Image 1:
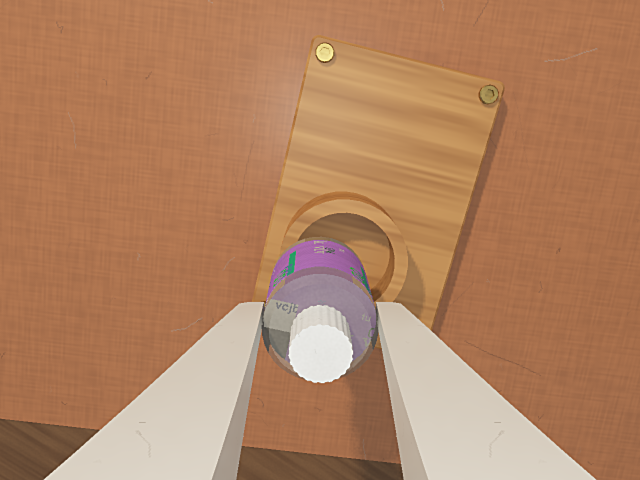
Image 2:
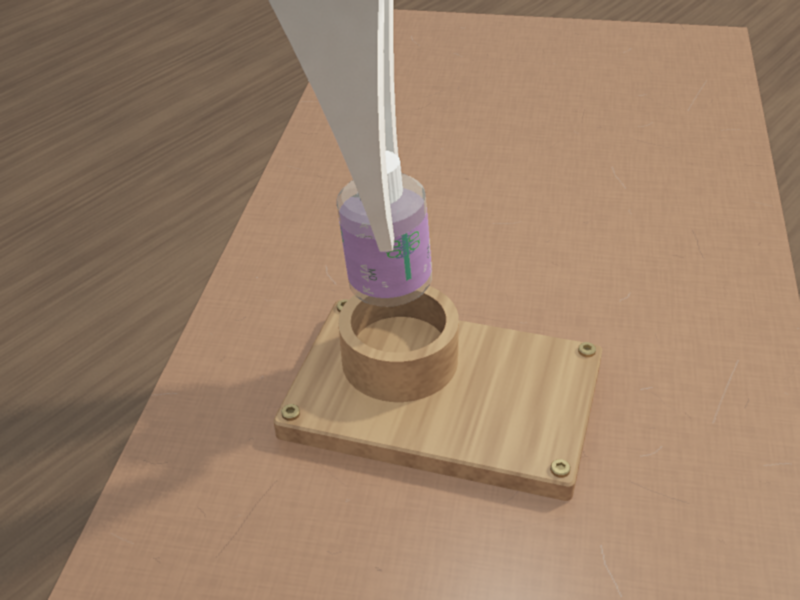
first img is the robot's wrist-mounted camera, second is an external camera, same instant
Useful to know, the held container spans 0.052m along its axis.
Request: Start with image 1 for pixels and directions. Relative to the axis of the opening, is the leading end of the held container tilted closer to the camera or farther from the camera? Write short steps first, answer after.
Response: Leading end at (318, 280)
50 mm back along its center line: (320, 351)
If it were straight, that would be at (318, 339)
The difference has a component of 11.4 px farther from the camera
At about 3.96 px/mm, that's 11.4 / 3.96 = 2.9 mm
Its rear end leans asin(2.9 / 50) = 3° that way, so its leading end points closer to the camera
=> closer
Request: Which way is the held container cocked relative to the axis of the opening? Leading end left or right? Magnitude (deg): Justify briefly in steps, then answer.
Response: Leading end at (318, 280)
50 mm back along its center line: (320, 351)
If it were straight, that would be at (318, 339)
The difference has a component of 1.5 px right
At about 4.22 px/mm, that's 1.5 / 4.22 = 0.4 mm
Its rear end leans asin(0.4 / 50) = 0° that way
=> 0°
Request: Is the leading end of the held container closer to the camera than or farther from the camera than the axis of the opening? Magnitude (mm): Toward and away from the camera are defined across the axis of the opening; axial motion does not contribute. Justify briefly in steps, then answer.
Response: Image 1: leading end at (318, 280), opening at (343, 263)
Image 2: leading end at (390, 282), opening at (398, 319)
Let g be the gap along the axis, d the offset away from image 1's camera, and s the offset to the right in image 1
s ≈ -8.5 mm
In image 1 it looks 4.1 mm out along the axis: 0.26 g + 0.96 d + 0.08 s = 4.1
In image 2 it looks 13.4 mm out along the axis: 0.75 g - 0.67 s = 13.4
Solving: g = 10.3 mm, d = 2.2 mm
=> farther, 2.2 mm
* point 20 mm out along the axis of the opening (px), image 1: (346, 279)
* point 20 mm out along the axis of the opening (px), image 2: (396, 276)
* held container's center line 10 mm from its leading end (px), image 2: (388, 261)
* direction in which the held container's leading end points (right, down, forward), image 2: [0.08, 0.75, 0.66]
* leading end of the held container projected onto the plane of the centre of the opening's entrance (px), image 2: (391, 304)
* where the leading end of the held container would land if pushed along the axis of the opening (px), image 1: (318, 271)
